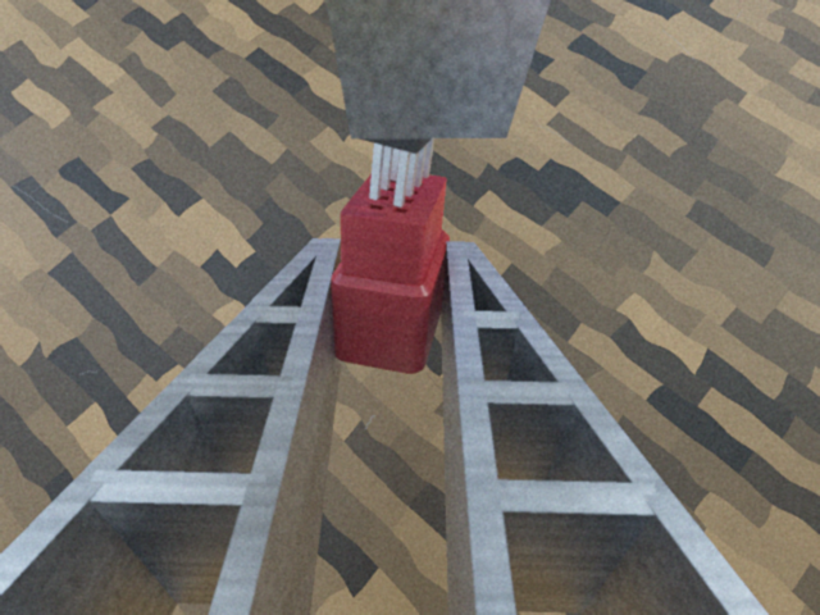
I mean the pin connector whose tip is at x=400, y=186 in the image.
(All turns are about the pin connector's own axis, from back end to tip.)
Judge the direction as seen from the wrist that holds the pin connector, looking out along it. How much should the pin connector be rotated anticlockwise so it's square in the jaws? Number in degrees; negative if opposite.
23.8
